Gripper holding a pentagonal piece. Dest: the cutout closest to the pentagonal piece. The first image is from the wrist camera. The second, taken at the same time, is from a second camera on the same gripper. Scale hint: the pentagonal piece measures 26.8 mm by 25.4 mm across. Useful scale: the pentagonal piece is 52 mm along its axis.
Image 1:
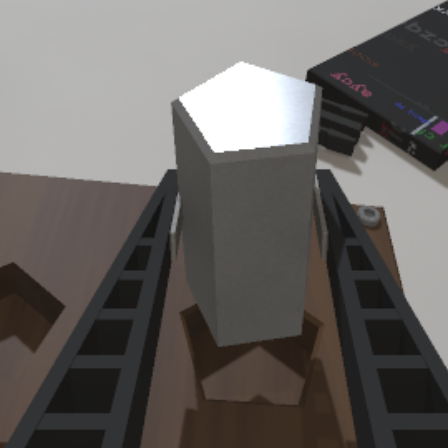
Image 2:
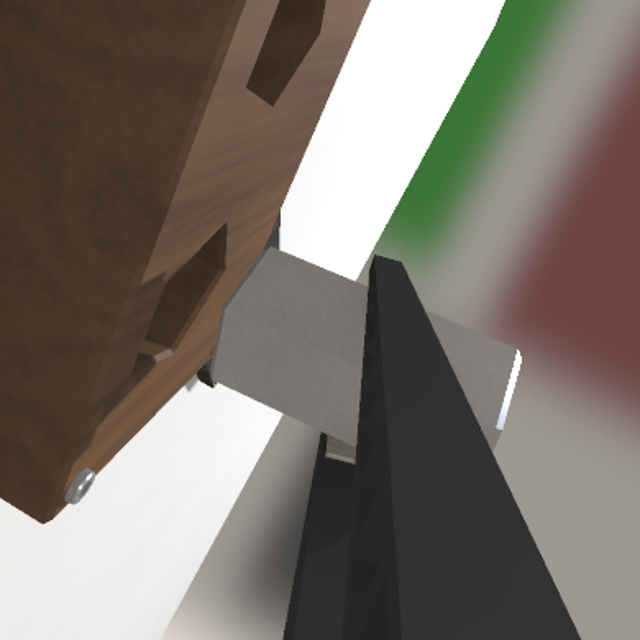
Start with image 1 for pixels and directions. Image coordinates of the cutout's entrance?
(252, 340)

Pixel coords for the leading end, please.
(251, 294)

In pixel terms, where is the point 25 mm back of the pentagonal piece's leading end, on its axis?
(251, 213)

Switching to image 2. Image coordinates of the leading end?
(242, 310)

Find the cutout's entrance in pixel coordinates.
(186, 300)

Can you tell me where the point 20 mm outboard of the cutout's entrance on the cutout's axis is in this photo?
(276, 350)

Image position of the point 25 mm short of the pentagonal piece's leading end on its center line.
(360, 362)

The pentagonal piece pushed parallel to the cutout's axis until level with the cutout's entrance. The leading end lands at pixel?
(198, 286)

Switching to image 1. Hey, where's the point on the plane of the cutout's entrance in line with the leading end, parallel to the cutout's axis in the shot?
(245, 323)

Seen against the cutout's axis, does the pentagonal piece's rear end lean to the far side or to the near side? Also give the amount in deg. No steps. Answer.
4° to the near side

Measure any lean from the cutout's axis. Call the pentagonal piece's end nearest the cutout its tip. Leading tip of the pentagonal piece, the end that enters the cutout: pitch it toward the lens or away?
Toward the lens

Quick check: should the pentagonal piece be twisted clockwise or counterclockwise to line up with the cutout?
clockwise

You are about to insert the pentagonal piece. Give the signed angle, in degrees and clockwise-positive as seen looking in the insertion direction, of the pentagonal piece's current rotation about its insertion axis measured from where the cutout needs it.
-9°

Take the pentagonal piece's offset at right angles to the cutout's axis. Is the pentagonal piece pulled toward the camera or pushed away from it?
pushed

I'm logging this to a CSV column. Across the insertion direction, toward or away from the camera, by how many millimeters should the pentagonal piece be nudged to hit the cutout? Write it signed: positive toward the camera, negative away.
3.4

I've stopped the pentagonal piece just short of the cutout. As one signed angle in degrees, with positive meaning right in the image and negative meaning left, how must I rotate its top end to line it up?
7°

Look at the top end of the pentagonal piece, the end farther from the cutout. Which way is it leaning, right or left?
Left
